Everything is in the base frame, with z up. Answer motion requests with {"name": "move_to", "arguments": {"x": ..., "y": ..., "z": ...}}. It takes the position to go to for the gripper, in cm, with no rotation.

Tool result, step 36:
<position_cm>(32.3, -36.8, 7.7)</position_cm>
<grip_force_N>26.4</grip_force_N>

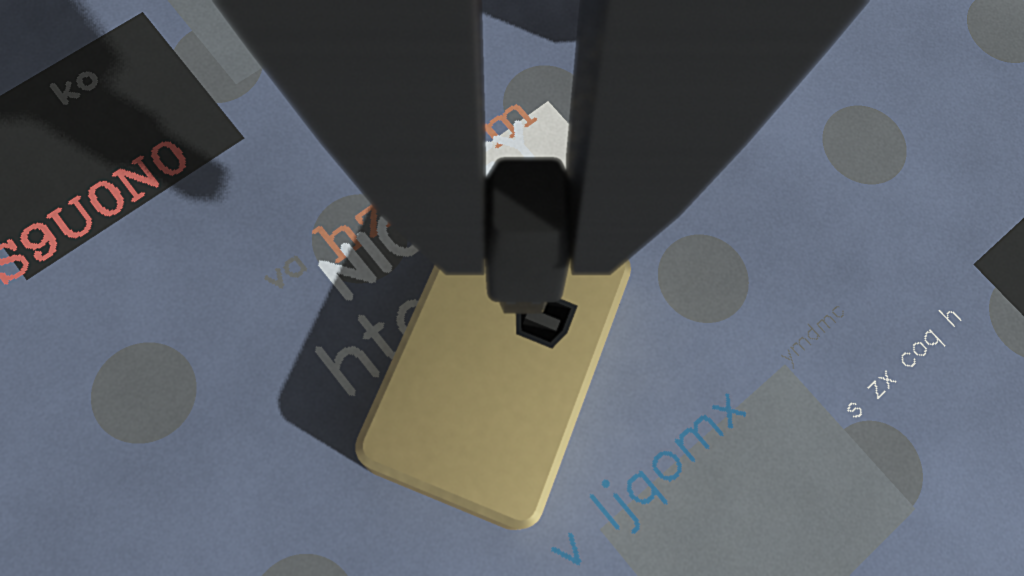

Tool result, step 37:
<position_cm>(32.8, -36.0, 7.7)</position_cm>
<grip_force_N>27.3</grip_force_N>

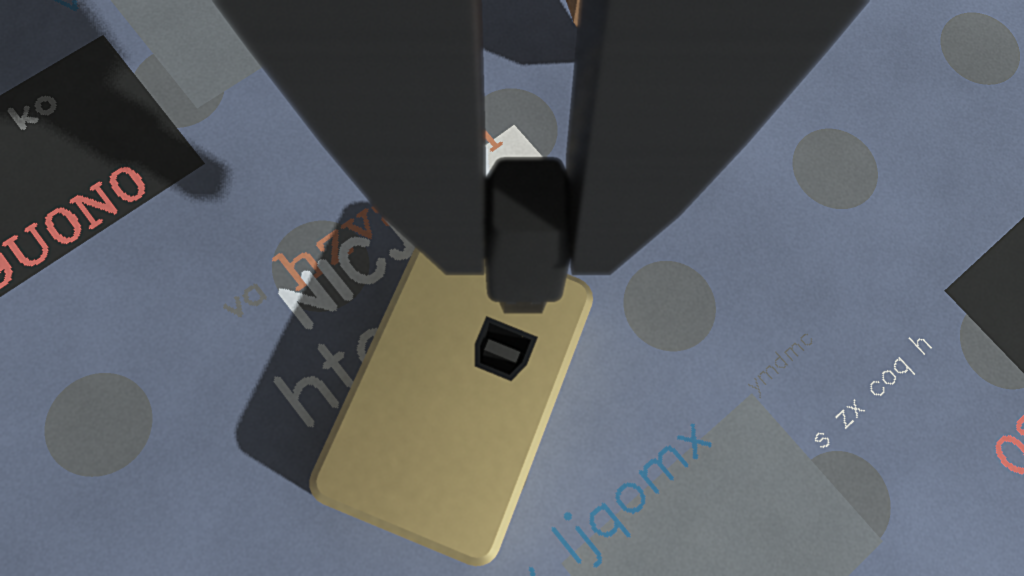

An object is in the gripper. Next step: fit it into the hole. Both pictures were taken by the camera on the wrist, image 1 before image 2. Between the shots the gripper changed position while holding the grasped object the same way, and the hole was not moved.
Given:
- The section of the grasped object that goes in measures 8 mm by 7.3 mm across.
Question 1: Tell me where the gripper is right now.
(32.8, -36.0, 7.7)
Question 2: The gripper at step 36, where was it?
(32.3, -36.8, 7.7)
